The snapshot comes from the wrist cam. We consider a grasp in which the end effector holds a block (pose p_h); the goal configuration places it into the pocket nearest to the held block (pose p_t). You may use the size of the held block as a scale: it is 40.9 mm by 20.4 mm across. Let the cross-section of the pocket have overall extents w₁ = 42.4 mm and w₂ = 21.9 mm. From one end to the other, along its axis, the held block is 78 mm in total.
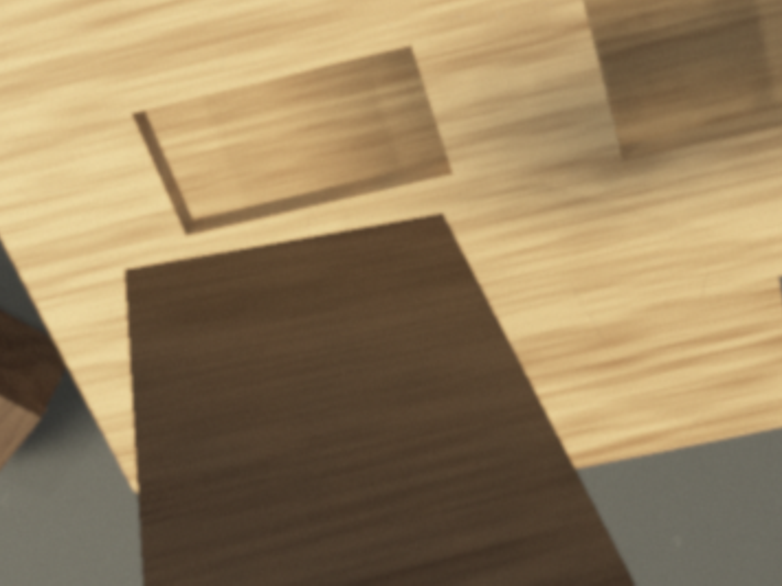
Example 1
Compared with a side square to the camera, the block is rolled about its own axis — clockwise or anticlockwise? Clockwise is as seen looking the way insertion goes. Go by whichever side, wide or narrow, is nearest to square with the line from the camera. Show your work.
Across its tip, its midline runs from (134, 334) to (443, 274)
Square to the camera, that would run from (139, 351) to (442, 257)
So it's rolled about 8° clockwise
Final answer: Clockwise

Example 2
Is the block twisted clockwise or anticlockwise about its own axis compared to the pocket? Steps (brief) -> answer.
Across its tip, its midline runs from (134, 334) to (443, 274)
Matched to the pocket, that would run from (145, 365) to (438, 243)
So it's rolled about 15° clockwise
Final answer: Clockwise

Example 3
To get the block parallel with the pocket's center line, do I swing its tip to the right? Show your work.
Tip at (295, 303)
30 mm back along its center line: (339, 463)
If it were straight, that would be at (253, 472)
The difference has a component of 80.8 px to the right
At about 9.16 px/mm, that's 80.8 / 9.16 = 8.8 mm
Its back end leans asin(8.8 / 30) = 17° that way, so its tip points to the left
Final answer: Yes

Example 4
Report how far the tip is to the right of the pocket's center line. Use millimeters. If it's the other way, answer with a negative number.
6.0

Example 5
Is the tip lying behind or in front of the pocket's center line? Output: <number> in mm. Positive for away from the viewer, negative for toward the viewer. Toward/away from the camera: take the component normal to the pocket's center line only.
9.5

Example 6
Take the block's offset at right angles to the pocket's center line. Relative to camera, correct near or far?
Near

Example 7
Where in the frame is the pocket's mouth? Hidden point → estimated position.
(294, 144)

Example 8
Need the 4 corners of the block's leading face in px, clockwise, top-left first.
(123, 267), (442, 211), (445, 334), (144, 396)

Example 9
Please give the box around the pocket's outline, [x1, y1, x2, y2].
[130, 44, 453, 236]

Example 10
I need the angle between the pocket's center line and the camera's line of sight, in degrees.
31

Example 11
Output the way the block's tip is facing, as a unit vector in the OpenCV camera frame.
[-0.31, -0.41, 0.86]

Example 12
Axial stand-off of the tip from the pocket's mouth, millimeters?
23.7 mm

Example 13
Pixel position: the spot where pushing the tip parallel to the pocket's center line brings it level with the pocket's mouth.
(319, 206)
